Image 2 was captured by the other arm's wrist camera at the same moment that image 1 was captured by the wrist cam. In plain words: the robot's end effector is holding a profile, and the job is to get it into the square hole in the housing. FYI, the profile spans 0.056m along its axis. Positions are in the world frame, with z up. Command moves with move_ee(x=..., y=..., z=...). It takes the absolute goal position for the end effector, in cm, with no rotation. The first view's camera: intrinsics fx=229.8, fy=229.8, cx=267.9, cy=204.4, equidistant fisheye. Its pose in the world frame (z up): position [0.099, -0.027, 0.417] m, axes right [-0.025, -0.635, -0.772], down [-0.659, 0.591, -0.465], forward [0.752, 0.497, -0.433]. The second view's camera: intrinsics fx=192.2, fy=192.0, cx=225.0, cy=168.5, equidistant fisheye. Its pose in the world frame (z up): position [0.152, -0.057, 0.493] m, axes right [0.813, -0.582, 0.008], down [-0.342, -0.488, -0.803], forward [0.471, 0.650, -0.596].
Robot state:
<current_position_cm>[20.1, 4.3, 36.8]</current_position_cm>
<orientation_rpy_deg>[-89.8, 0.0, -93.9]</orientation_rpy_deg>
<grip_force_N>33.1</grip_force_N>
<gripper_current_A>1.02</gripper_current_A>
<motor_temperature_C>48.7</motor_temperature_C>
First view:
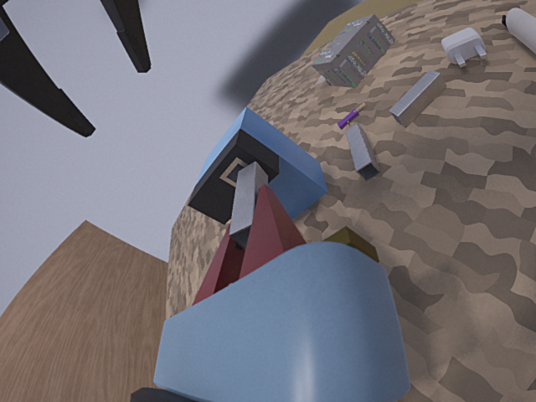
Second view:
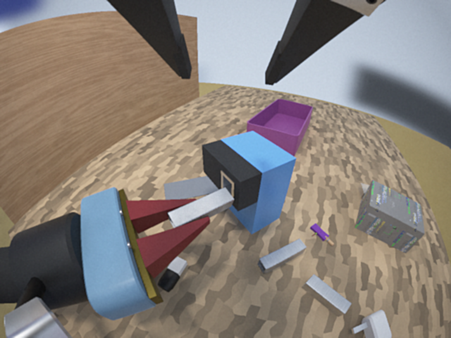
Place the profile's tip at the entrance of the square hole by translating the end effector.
move_ee(x=20.7, y=5.3, z=37.2)

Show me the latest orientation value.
[-89.8, 0.0, -93.9]
